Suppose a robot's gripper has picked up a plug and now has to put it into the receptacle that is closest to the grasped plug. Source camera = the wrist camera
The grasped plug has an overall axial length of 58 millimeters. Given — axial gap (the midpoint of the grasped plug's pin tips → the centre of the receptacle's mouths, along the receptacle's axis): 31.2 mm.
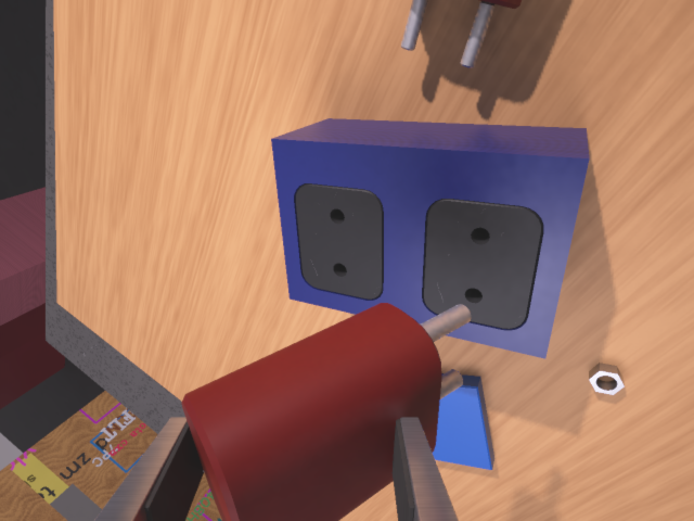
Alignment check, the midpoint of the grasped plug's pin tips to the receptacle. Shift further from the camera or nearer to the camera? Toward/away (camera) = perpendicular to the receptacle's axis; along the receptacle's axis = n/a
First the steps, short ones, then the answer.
Tip at (460, 346), receptacle at (476, 266)
Gap along the axis ≈ 31.2 mm
Pushed straight in, it lands at (484, 282)
Its miss has a component of 11.8 px further from the camera
Scale that way ≈ 3.09 px/mm
Offset = 11.8 / 3.09 = 3.8 mm
So: Nearer
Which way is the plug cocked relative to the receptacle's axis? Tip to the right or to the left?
Right
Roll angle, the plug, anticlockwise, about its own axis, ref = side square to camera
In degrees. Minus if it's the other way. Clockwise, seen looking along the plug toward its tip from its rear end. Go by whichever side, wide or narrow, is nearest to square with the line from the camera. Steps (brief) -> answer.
Across its tip, its midline runs from (454, 341) to (468, 351)
Square to the camera, that would run from (455, 338) to (466, 354)
So it's rolled about 36° anticlockwise
So: 36
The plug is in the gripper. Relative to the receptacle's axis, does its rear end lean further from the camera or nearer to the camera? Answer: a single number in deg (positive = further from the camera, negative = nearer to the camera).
9
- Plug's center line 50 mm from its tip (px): (259, 465)
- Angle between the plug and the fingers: 56°
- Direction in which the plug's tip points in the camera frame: [0.82, -0.32, 0.48]
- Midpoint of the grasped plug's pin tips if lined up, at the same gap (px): (451, 327)
